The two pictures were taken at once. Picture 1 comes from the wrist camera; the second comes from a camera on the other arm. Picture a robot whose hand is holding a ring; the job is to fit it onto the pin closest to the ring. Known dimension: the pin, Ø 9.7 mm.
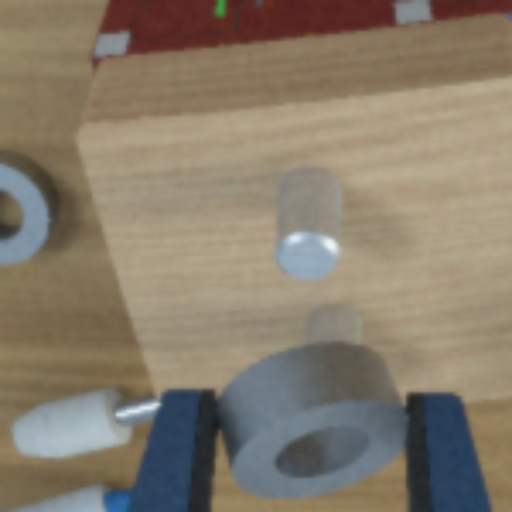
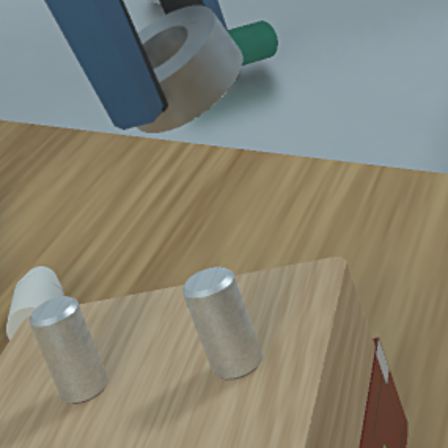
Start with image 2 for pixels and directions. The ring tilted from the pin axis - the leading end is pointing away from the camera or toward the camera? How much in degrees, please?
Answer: Away, 10°
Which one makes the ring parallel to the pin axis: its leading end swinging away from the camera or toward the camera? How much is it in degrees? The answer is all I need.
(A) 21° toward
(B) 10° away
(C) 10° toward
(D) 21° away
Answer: C
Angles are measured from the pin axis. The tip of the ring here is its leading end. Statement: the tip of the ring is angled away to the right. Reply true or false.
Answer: true
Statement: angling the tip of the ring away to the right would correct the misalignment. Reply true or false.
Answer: false
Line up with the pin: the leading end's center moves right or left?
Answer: Left
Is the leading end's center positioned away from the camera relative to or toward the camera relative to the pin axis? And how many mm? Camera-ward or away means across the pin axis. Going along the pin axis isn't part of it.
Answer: Toward, 4.4 mm
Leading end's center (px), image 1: [302, 393]
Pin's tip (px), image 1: [307, 260]
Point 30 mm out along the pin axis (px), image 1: [304, 409]
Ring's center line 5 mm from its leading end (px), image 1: [313, 426]
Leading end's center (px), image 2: [188, 88]
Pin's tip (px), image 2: [206, 279]
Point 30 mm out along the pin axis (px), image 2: [149, 127]
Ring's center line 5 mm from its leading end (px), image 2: [171, 66]
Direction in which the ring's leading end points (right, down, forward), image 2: [0.55, 0.73, 0.40]
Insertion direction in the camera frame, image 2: [0.33, 0.91, 0.24]
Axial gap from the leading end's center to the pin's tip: 35.6 mm
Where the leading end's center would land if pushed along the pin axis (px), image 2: [254, 273]
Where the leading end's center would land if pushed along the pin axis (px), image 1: [306, 212]
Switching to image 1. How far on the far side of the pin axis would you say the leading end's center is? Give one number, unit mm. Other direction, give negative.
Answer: -9.4
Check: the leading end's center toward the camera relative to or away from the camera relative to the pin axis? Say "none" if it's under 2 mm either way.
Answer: Toward
